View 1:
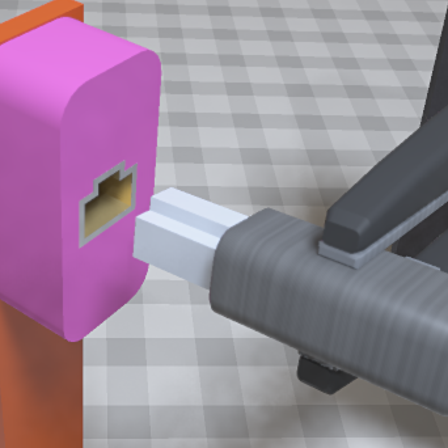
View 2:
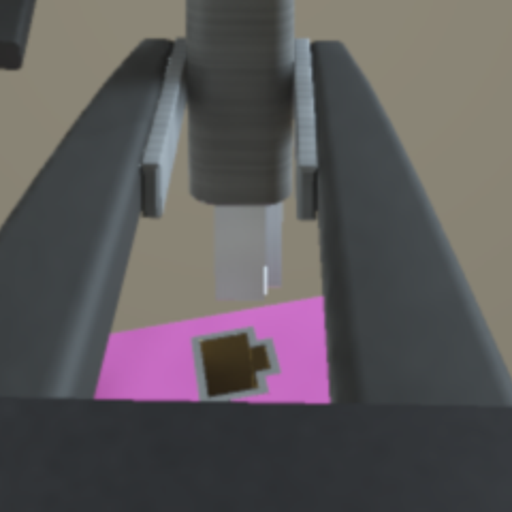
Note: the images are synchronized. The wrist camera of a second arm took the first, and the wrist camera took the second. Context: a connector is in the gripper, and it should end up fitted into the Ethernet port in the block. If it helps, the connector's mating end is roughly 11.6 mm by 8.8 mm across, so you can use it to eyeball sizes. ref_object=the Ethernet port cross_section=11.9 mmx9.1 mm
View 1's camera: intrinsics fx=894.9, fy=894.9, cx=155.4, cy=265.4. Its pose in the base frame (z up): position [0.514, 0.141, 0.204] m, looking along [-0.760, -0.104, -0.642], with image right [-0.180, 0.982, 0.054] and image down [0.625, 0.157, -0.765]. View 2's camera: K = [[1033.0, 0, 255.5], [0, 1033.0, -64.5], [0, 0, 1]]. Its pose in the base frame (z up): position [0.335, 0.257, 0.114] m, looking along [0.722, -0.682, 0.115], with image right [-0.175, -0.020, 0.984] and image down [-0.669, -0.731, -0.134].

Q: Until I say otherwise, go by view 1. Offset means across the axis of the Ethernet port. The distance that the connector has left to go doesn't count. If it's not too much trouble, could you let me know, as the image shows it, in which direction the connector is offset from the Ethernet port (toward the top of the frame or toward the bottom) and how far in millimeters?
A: Toward the top of the frame, 0.8 mm
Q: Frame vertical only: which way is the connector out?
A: Toward the top
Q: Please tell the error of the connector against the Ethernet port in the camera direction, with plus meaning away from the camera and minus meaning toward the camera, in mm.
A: -4.2 mm
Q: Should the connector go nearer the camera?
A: No
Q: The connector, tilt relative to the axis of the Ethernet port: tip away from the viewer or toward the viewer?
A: away
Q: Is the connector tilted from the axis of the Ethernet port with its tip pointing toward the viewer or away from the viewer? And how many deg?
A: 4.2° away
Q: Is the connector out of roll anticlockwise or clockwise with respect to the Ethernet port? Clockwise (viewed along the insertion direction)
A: clockwise
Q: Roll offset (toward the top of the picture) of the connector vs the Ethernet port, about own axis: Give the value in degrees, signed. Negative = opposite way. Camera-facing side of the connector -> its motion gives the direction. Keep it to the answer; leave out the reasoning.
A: 9.8
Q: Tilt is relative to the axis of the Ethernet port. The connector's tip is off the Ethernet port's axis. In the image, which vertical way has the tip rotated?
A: Down
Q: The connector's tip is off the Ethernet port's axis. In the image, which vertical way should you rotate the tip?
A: Up
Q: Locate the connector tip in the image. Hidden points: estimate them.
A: (157, 224)
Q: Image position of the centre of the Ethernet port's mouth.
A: (108, 205)
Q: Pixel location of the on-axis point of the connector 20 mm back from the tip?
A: (269, 270)
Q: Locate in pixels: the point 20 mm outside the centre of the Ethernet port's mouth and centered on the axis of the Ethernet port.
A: (209, 257)
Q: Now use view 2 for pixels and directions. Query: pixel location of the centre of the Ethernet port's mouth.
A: (228, 364)
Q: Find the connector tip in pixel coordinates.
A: (241, 276)
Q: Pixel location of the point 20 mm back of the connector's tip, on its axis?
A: (241, 144)
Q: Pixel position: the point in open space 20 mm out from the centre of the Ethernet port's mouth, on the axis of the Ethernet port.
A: (212, 237)
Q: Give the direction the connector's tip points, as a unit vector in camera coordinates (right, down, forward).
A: [0.00, 0.97, 0.26]
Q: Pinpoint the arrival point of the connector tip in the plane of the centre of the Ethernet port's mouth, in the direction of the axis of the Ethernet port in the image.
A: (249, 347)
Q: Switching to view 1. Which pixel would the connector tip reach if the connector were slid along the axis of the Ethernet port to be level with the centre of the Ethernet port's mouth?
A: (98, 194)
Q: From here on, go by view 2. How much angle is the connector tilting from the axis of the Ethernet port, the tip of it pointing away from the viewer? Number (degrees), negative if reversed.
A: -0.6
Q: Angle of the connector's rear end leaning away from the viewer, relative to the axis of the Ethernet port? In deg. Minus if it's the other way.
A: 0.6
